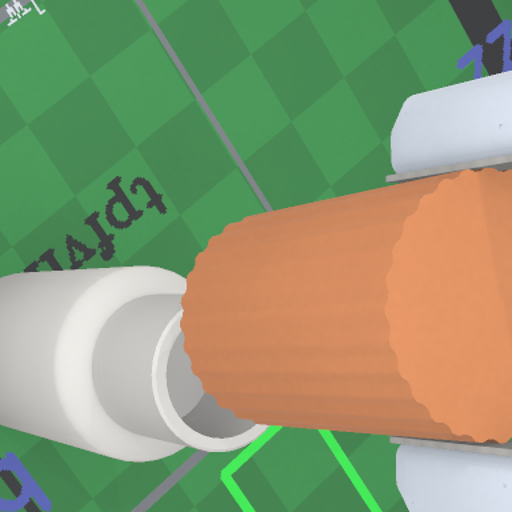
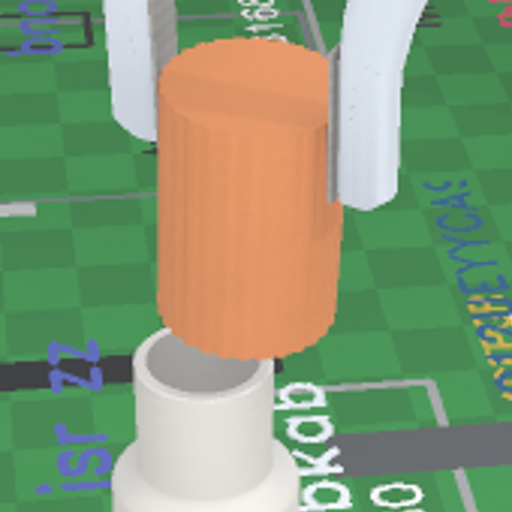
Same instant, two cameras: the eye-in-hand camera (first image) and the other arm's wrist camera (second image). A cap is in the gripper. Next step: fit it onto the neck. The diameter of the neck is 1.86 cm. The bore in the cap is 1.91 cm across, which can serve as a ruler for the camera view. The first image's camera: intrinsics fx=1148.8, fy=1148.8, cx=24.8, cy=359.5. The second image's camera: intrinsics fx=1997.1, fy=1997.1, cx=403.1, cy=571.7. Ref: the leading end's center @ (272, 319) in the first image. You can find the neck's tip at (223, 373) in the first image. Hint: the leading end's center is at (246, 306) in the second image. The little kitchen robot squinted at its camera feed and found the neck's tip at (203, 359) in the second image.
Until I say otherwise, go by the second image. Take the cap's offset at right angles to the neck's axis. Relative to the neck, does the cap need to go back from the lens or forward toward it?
Back from the lens, 3 mm.
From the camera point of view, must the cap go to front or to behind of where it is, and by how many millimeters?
To behind, 3 mm
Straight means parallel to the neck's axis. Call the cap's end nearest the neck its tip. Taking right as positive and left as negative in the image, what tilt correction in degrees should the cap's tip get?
2°
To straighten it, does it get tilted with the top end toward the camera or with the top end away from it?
Top away
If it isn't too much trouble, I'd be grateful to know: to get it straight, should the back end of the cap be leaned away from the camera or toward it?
Away
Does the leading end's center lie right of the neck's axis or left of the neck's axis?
right
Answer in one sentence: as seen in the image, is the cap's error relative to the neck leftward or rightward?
Its error is rightward.
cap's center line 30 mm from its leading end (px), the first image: (480, 306)
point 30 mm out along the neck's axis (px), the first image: (395, 393)
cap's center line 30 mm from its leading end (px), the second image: (255, 98)
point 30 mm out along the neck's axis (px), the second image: (198, 158)
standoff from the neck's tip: 10 mm
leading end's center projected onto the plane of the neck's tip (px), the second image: (247, 372)
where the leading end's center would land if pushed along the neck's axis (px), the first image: (221, 317)
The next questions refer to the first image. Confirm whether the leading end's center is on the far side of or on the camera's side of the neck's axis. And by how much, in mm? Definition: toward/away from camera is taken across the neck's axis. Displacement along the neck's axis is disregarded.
camera's side, 1 mm
